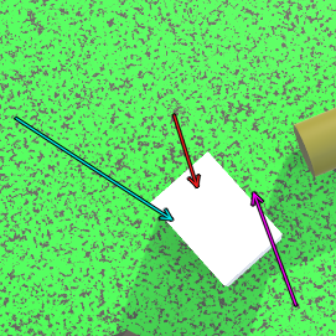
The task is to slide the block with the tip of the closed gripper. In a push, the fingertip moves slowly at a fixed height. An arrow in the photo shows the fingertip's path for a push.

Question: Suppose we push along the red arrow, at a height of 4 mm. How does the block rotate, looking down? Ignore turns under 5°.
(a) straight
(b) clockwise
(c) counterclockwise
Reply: a
